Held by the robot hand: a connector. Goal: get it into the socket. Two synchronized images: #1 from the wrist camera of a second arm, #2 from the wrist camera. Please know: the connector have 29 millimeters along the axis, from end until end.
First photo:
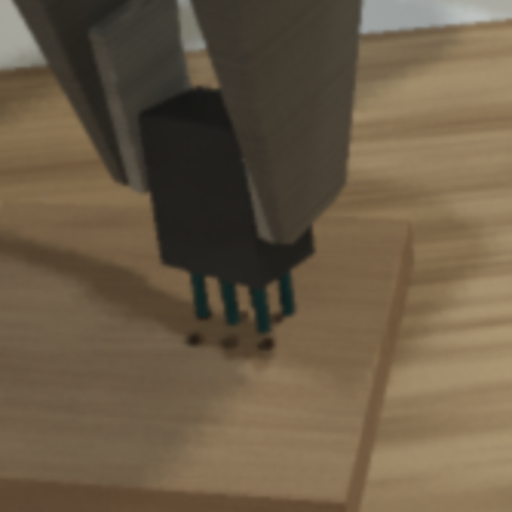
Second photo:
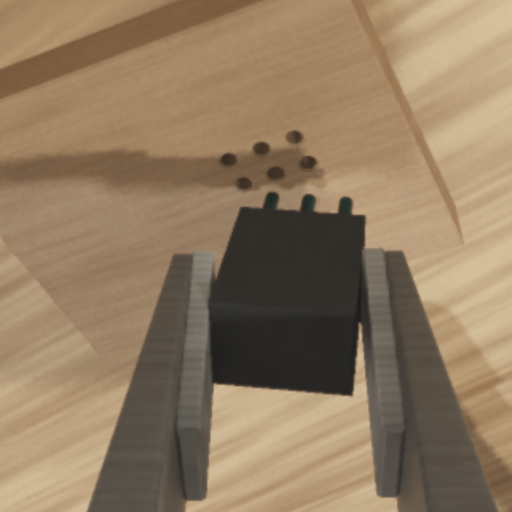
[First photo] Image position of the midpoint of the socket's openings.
(235, 327)
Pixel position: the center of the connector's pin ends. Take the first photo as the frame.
(245, 313)
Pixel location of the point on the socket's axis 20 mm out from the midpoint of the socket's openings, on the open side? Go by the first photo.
(210, 217)
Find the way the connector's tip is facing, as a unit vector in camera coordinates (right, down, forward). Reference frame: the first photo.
[0.05, 0.90, 0.42]
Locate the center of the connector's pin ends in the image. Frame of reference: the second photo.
(309, 216)
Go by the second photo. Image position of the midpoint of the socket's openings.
(268, 162)
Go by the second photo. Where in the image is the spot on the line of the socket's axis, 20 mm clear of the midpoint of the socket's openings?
(267, 267)
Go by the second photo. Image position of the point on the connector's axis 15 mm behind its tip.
(295, 278)
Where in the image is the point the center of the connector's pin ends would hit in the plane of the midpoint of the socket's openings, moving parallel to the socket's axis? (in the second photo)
(307, 177)
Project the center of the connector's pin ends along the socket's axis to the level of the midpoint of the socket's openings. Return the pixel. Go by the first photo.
(254, 355)
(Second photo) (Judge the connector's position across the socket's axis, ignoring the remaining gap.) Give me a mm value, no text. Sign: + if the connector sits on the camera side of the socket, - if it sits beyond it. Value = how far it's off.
-3
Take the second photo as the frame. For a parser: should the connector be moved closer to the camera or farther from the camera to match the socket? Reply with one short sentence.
It should be moved closer to the camera.
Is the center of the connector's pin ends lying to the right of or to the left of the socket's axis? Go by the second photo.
Right
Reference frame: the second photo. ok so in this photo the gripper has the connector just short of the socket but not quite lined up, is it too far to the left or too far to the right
too far to the right
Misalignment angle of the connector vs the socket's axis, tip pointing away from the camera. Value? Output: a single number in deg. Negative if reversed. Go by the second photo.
13
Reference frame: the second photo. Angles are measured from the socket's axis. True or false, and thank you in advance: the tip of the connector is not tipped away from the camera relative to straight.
False
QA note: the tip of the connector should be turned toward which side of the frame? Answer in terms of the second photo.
Left
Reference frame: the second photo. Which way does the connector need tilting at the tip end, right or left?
Left
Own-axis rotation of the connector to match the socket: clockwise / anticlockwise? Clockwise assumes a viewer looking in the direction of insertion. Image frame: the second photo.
Anticlockwise
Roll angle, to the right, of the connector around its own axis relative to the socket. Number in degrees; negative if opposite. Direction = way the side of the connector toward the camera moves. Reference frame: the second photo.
23
